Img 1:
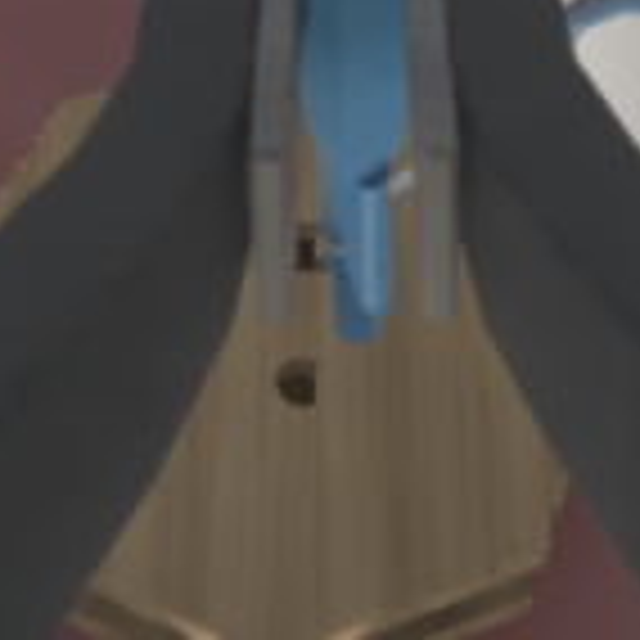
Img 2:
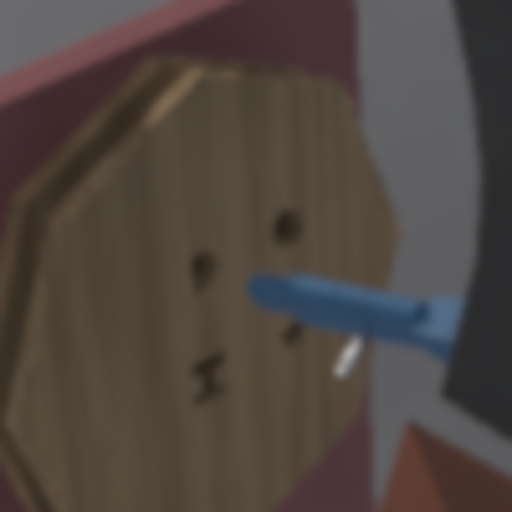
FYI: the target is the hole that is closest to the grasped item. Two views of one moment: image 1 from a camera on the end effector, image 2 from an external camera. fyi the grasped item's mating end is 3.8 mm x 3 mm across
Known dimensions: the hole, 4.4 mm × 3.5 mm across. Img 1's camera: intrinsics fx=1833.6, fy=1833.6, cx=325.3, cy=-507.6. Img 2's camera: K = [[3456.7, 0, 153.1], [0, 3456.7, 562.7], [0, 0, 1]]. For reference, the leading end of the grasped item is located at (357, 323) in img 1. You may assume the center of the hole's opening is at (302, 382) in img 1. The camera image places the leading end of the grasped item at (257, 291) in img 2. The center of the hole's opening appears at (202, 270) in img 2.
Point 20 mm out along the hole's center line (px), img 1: (323, 217)
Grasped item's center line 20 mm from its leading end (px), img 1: (355, 167)
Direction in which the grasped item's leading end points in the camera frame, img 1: [0.02, 0.81, 0.58]
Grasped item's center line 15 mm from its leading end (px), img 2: (374, 315)
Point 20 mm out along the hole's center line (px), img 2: (341, 327)
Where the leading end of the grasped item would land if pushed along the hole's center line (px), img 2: (177, 258)
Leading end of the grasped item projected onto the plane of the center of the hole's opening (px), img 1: (344, 416)
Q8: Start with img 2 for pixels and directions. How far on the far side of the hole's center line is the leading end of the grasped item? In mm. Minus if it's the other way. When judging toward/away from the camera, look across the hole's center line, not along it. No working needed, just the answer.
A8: -4
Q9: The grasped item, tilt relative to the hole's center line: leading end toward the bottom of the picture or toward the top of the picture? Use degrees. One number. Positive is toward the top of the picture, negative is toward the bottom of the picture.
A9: -8
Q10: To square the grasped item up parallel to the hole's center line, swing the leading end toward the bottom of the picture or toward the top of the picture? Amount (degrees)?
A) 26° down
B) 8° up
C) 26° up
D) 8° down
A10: B
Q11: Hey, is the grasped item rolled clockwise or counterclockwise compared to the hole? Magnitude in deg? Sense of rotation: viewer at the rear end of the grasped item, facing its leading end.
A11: 32° counterclockwise
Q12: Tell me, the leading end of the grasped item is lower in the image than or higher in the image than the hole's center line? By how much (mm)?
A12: 0 mm
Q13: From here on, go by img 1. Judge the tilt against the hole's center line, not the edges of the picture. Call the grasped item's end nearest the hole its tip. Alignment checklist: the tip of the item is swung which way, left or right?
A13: right
